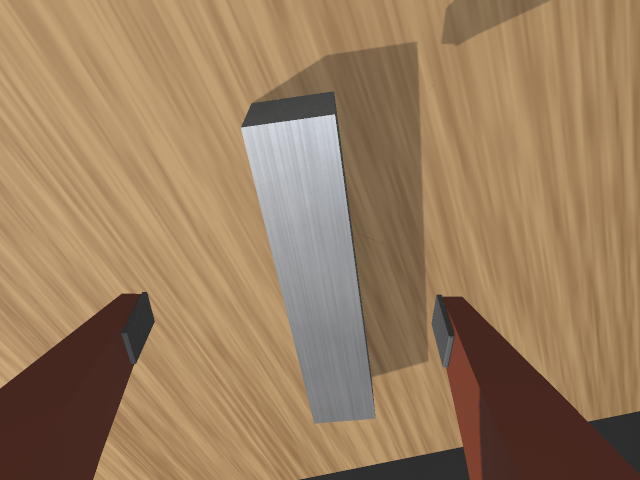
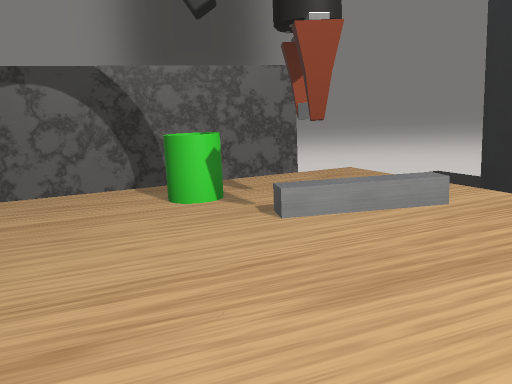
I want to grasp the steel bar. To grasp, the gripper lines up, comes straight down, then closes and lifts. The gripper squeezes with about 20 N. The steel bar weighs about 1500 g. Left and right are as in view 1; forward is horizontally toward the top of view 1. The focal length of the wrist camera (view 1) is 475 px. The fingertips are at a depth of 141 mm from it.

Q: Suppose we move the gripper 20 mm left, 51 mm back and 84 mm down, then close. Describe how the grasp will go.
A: A finger hits the steel bar on the way in.

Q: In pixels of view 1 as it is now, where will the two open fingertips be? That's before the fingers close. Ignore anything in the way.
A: (183, 272) and (349, 273)

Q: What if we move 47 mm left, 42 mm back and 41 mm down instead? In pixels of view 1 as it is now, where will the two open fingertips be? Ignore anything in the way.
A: (89, 316) and (289, 318)

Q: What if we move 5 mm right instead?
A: (169, 306) and (452, 309)

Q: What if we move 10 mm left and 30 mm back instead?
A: (138, 374) and (391, 377)
